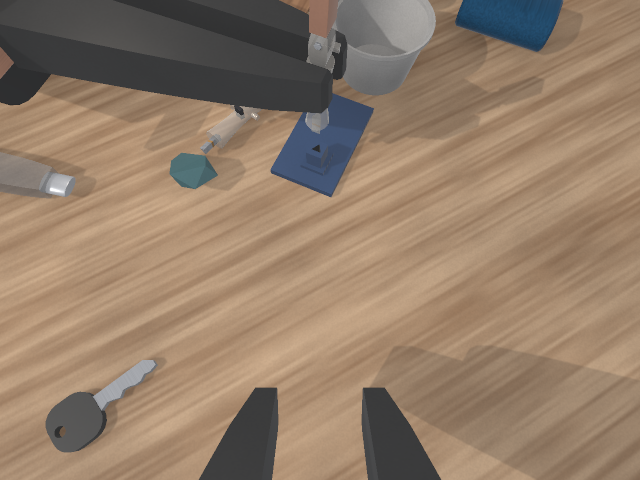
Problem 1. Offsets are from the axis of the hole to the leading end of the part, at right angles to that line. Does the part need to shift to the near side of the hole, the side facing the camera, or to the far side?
near
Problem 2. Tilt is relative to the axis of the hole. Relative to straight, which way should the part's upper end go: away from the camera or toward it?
Its upper end should go away from the camera.
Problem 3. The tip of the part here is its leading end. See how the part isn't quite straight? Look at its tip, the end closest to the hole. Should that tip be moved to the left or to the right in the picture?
Right
